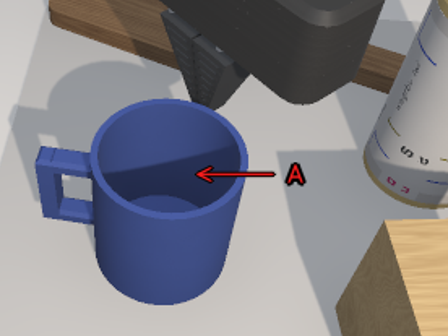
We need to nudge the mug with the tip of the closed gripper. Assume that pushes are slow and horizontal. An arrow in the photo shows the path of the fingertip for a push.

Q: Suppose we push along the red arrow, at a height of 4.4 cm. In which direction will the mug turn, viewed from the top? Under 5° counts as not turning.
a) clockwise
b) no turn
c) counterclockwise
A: c
